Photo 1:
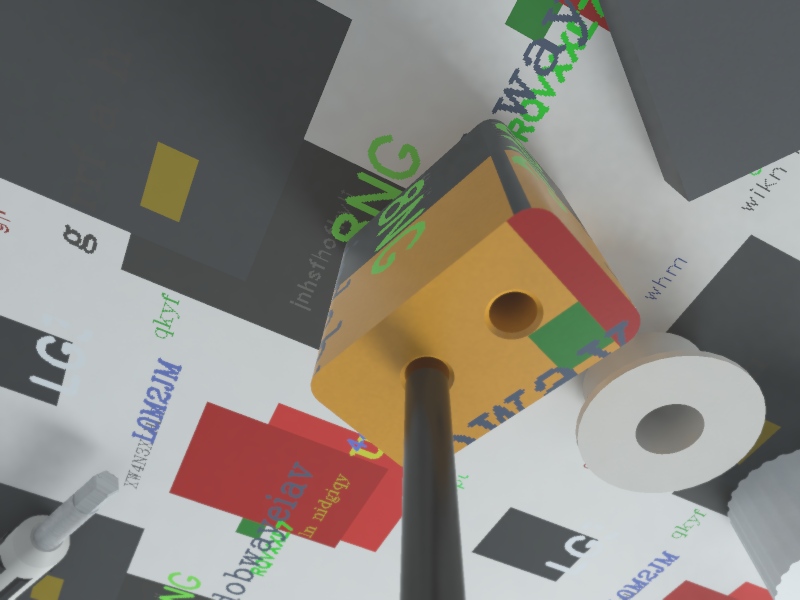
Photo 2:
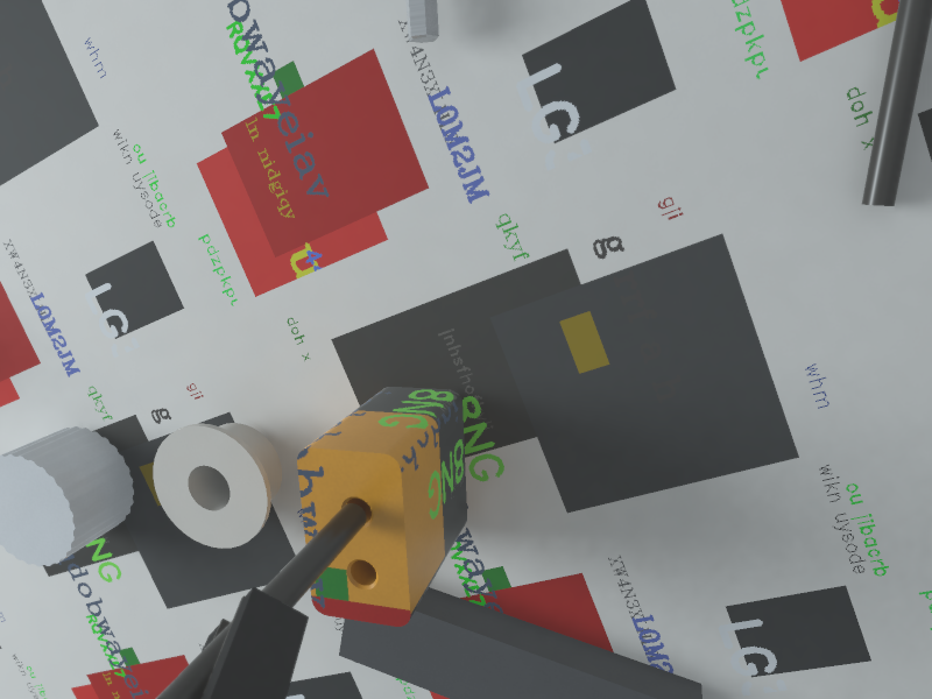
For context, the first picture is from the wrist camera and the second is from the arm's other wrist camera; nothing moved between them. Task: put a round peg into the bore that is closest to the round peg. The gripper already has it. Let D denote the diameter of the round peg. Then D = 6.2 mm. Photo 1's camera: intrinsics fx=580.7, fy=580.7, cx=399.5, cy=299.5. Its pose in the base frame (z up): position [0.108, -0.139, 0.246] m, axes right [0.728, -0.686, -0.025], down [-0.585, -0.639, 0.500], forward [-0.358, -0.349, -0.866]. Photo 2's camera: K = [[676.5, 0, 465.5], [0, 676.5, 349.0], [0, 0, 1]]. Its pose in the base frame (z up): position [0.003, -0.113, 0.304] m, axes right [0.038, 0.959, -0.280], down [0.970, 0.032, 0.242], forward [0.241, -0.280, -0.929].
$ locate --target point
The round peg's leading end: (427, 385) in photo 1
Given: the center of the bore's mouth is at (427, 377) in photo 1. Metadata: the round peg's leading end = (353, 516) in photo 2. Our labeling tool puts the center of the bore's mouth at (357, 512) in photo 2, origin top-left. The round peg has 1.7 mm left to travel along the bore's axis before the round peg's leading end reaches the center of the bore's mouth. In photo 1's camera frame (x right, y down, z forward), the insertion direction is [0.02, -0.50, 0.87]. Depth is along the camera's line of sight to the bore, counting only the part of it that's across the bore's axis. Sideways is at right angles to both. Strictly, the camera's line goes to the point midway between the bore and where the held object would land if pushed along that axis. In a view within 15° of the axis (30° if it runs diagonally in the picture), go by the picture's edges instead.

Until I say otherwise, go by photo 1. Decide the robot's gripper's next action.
It's lined up and straight, so slide it straight in.
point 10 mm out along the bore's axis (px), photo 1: (428, 425)
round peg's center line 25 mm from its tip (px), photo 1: (431, 536)
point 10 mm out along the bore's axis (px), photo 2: (336, 534)
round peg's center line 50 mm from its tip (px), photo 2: (212, 669)
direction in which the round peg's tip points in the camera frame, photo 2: [0.28, -0.24, 0.93]
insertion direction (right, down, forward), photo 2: [0.28, -0.24, 0.93]
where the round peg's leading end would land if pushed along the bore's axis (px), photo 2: (357, 512)
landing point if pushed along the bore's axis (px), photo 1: (426, 378)
